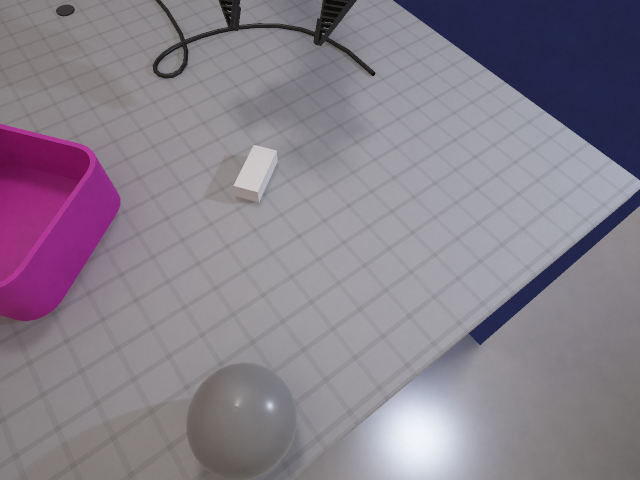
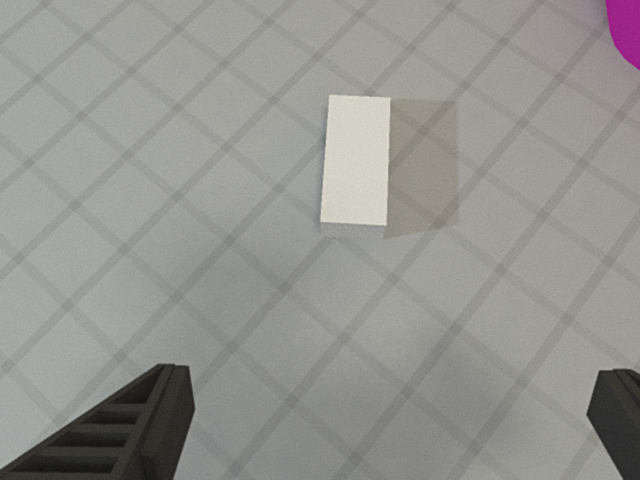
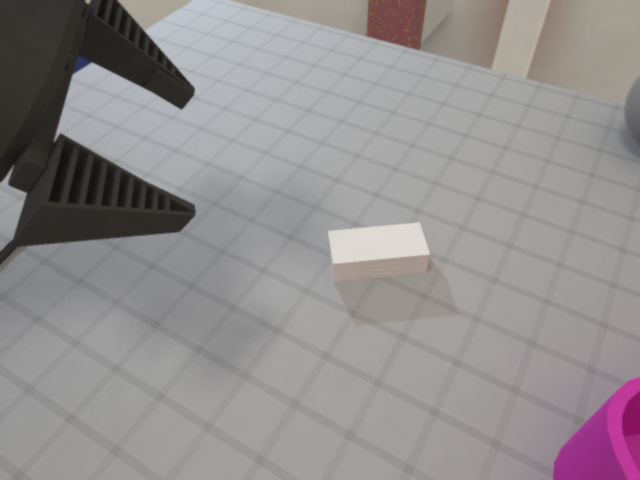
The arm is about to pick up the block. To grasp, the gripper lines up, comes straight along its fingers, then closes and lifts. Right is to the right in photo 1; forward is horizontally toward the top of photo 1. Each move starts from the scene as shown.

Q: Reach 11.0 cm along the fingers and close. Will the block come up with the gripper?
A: Yes.

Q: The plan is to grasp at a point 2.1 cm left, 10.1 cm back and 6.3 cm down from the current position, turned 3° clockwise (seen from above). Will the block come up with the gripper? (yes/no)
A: no

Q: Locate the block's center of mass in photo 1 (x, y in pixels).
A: (256, 173)

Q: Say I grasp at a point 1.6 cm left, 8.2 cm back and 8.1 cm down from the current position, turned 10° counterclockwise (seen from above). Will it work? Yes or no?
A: Yes

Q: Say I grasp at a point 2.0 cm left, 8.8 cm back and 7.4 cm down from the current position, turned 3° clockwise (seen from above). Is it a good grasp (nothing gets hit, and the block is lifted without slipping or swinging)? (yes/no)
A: yes

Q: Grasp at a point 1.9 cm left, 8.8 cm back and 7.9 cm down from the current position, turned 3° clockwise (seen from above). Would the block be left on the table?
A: No
